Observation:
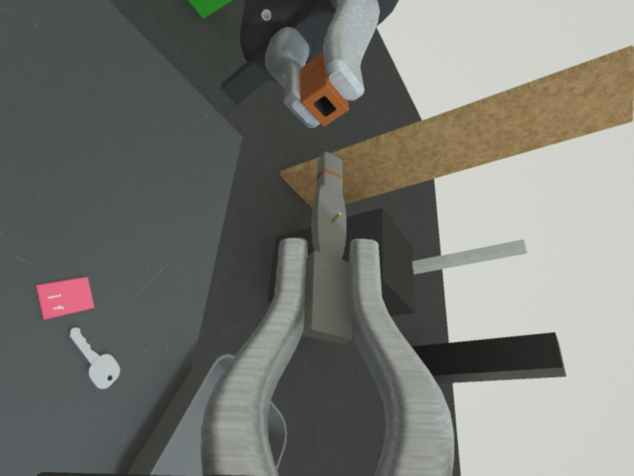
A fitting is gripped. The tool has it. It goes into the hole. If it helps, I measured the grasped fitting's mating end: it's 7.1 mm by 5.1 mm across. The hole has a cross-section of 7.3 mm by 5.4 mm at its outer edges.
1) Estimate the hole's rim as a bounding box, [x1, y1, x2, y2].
[312, 95, 337, 117]
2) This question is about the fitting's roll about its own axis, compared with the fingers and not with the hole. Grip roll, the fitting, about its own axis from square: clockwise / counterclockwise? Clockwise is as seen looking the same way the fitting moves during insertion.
Clockwise
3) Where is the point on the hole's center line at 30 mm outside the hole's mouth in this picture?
[328, 163]
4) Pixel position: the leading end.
[329, 158]
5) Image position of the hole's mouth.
[325, 106]
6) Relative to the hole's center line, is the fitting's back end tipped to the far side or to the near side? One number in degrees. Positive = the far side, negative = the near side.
+4
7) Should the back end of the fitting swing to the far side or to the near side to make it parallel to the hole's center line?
Near side
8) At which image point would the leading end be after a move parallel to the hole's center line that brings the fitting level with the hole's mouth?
[327, 122]
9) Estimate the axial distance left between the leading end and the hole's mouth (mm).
19.9 mm
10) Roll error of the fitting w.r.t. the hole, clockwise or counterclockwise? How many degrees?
Counterclockwise, 22 degrees
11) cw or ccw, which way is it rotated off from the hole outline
ccw
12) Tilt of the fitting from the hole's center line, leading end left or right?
Right
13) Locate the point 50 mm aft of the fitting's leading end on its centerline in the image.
[328, 291]
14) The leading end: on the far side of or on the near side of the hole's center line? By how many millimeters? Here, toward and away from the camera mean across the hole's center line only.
Far side, 6.5 mm
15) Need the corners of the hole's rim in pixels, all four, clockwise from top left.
[312, 103], [324, 95], [337, 109], [325, 117]
